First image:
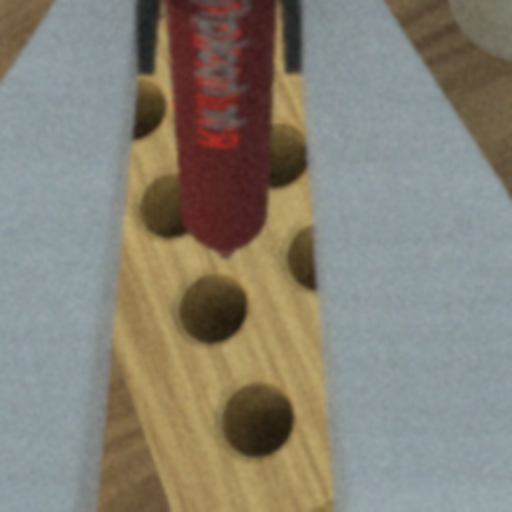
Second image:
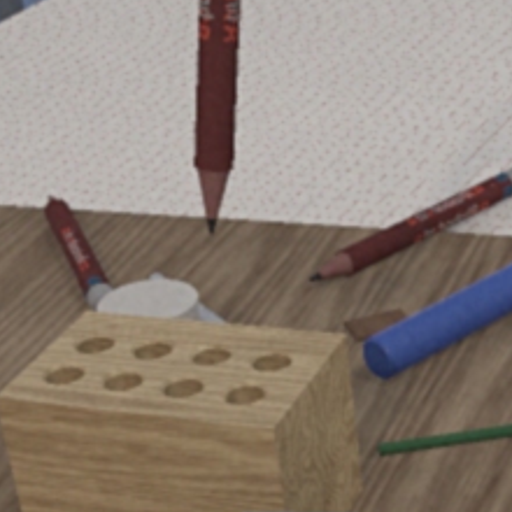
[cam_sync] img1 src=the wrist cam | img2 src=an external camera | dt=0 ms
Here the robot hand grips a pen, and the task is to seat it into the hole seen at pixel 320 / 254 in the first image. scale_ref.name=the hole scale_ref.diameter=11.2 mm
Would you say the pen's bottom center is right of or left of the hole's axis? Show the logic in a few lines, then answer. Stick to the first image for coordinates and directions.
Bottom at (225, 255), hole at (320, 254)
Gap along the axis ≈ 42.8 mm
Pushed straight in, it lands at (292, 342)
Its miss has a component of 30.1 px left
Scale that way ≈ 6.33 px/mm
Offset = 30.1 / 6.33 = 4.8 mm
So: left

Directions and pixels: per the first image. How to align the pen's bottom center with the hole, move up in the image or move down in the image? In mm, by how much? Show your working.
Bottom at (225, 255), hole at (320, 254)
Gap along the axis ≈ 42.8 mm
Pushed straight in, it lands at (292, 342)
Its miss has a component of 85.8 px down in the image
Scale that way ≈ 6.35 px/mm
Offset = 85.8 / 6.35 = 13.5 mm
So: up, 13.5 mm

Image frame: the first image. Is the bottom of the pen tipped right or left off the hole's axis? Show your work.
Bottom at (225, 255)
50 mm back along its center line: (222, 106)
If it were straight, that would be at (113, 111)
The difference has a component of 106.1 px right
At about 9.01 px/mm, that's 106.1 / 9.01 = 11.8 mm
Its top leans asin(11.8 / 50) = 14° that way, so its bottom points left
So: left
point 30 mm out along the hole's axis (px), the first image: (279, 188)
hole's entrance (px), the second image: (211, 354)
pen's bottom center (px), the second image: (211, 233)
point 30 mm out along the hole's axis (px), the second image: (196, 259)
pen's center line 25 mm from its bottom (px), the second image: (214, 140)
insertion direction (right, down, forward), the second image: [0.07, 0.85, 0.53]
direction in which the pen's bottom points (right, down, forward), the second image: [-0.08, 0.93, 0.37]
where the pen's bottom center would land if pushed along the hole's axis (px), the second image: (232, 373)
